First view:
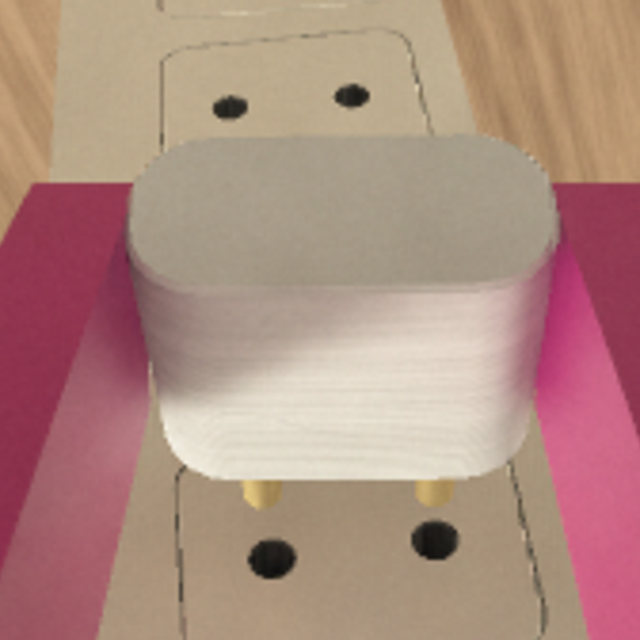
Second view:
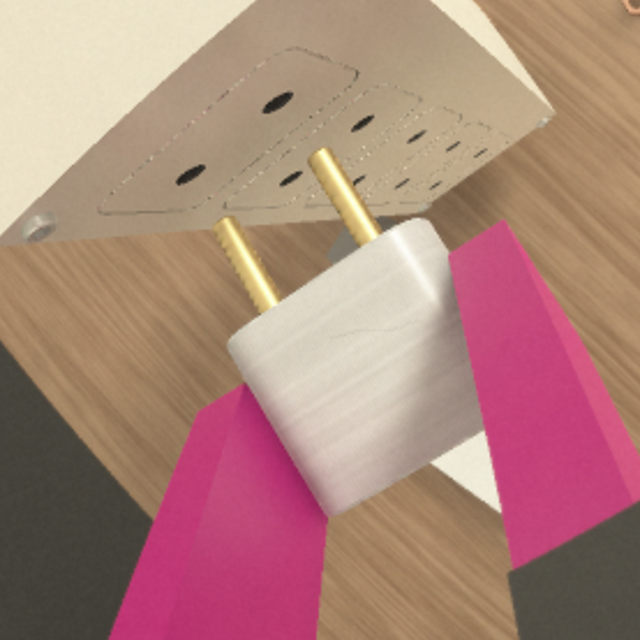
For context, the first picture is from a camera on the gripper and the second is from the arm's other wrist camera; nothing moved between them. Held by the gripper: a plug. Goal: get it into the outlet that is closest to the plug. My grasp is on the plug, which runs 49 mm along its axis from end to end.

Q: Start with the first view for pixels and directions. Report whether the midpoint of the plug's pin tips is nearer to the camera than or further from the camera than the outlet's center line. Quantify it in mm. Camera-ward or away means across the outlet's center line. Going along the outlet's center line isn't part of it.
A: Further, 1.9 mm
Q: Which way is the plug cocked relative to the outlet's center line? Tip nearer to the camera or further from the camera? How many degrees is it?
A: Further, 3 degrees
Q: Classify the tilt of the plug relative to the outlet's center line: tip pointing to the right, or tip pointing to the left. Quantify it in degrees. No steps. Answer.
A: Left, 1 degree
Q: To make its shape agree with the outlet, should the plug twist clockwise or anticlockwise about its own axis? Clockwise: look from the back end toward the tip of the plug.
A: Anticlockwise
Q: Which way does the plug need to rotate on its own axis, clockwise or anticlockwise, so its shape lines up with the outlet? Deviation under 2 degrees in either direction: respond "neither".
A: Anticlockwise
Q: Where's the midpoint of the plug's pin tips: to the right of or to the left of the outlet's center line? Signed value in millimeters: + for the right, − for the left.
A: -0.3
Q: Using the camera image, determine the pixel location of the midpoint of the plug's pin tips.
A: [348, 493]
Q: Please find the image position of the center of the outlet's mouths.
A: [353, 550]
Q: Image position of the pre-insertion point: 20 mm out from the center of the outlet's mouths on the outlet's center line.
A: [349, 454]
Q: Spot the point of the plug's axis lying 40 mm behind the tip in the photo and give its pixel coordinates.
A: [342, 270]
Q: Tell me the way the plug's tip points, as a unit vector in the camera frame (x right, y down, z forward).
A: [0.02, 0.72, 0.69]
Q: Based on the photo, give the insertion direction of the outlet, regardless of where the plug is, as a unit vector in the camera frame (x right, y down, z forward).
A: [0.03, 0.76, 0.65]
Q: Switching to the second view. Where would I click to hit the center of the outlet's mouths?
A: [232, 139]
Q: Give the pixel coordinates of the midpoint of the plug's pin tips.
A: [269, 187]
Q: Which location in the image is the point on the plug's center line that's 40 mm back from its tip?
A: [402, 408]
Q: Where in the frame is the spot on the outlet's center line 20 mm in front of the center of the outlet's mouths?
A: [298, 245]
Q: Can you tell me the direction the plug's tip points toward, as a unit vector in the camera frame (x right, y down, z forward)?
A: [-0.52, -0.84, 0.17]
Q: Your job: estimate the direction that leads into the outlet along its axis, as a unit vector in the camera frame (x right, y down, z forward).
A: [-0.54, -0.83, 0.12]
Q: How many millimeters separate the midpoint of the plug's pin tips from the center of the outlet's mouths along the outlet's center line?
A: 9.4 mm
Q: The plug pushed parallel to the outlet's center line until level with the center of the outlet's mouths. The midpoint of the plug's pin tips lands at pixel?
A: [239, 139]
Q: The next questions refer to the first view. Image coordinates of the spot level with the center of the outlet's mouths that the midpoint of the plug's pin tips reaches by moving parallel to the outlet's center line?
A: [350, 536]
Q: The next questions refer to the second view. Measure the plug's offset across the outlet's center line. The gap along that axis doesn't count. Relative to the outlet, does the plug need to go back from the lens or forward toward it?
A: Forward toward the lens, 1.7 mm.
